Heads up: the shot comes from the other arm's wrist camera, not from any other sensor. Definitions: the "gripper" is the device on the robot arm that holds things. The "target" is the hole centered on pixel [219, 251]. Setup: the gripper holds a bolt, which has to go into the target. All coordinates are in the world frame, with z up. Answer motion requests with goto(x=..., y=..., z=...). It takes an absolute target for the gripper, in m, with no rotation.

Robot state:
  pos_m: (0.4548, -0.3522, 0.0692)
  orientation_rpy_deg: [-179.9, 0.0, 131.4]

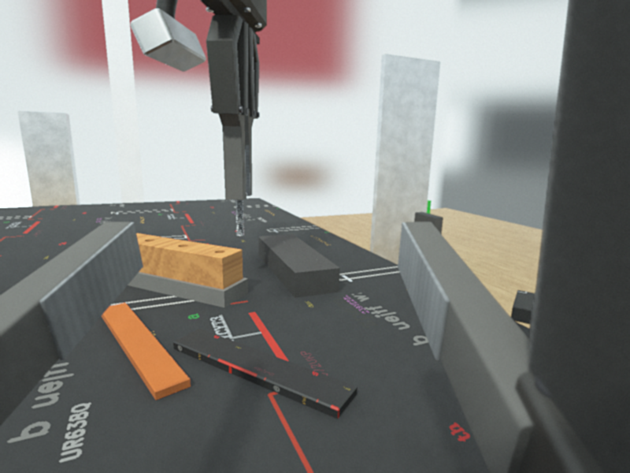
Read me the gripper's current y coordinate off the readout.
-0.3522
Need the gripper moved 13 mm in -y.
goto(x=0.4548, y=-0.3652, z=0.0692)
